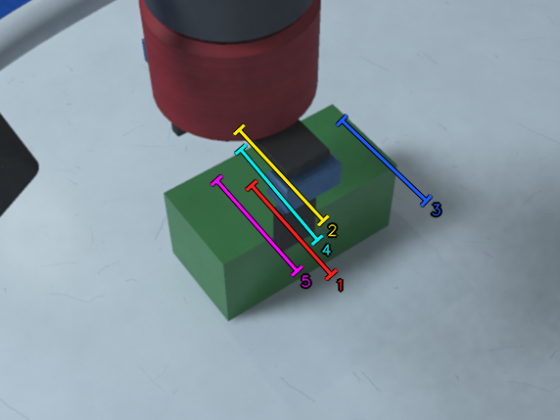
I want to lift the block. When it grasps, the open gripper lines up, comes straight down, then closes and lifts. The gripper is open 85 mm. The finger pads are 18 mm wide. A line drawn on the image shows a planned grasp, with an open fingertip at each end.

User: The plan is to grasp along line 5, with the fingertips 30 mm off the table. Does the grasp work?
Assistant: Yes
